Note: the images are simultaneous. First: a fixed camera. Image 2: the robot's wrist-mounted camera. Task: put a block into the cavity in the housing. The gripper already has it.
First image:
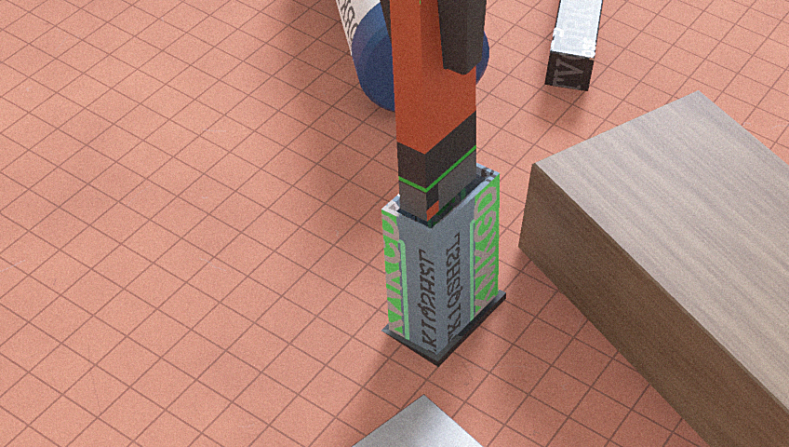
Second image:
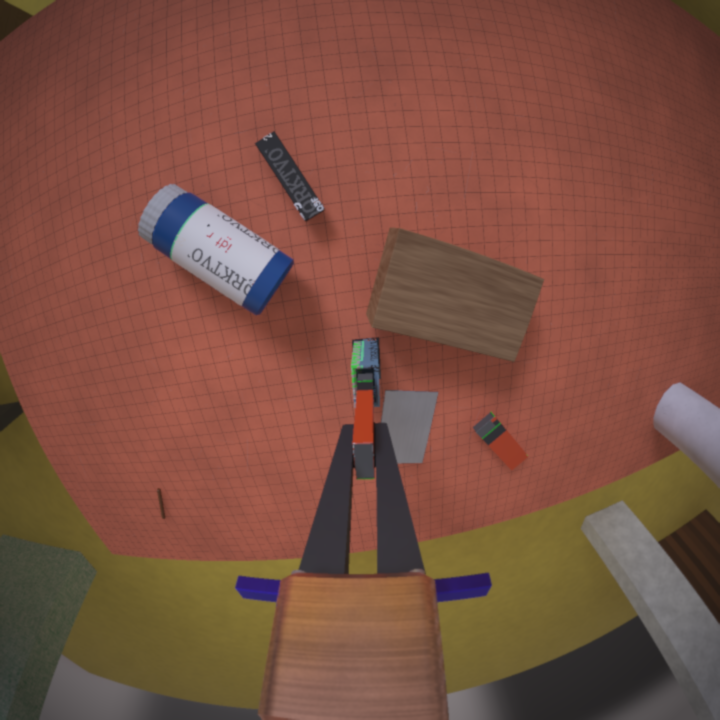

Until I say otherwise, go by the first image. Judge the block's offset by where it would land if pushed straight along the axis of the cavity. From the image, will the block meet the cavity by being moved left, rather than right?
No
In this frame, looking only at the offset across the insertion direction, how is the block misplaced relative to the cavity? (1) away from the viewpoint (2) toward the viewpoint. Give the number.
2
